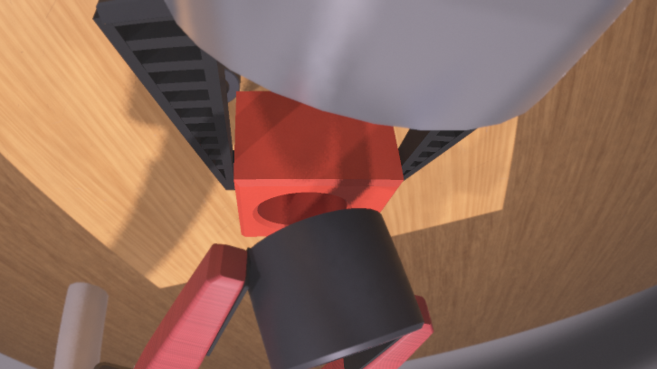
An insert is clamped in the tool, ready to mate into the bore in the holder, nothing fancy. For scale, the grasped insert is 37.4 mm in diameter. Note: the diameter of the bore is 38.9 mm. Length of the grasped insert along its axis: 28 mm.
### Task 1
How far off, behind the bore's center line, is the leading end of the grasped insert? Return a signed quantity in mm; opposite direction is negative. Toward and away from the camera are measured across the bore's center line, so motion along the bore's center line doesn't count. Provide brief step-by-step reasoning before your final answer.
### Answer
Leading end at [313, 245], bore at [302, 213]
Gap along the axis ≈ 34.2 mm
Pushed straight in, it lands at [305, 130]
Its miss has a component of 79.4 px toward the viewer
Scale that way ≈ 1.27 px/mm
Offset = 79.4 / 1.27 = 62.5 mm
Answer: -62.5

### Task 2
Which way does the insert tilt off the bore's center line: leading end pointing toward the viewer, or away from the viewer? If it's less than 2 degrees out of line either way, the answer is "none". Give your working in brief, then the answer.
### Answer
If it were straight, the insert would be seen about 73° from end-on
It's seen about 72° from end-on
Its back end leans 73 - 72 = 1° toward the viewer, so its leading end points away from the viewer
Answer: none

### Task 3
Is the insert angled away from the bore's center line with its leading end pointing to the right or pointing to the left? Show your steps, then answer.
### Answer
Leading end at [313, 245]
20 mm back along its center line: [339, 321]
If it were straight, that would be at [317, 325]
The difference has a component of 21.8 px to the right
At about 4.21 px/mm, that's 21.8 / 4.21 = 5.2 mm
Its back end leans asin(5.2 / 20) = 15° that way, so its leading end points to the left
Answer: left
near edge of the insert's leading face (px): [312, 216]
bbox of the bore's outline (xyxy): [257, 194, 347, 229]
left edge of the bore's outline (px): [257, 216]
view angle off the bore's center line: 68 degrees
